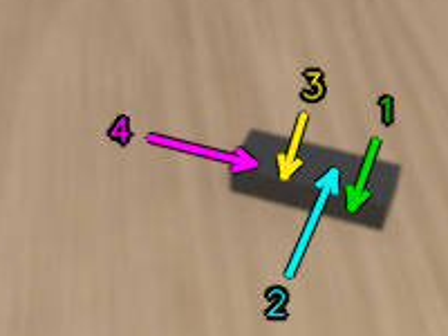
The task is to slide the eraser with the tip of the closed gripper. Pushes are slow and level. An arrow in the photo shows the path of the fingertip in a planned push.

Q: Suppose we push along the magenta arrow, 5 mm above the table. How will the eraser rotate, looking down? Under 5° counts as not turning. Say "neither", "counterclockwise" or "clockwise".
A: neither
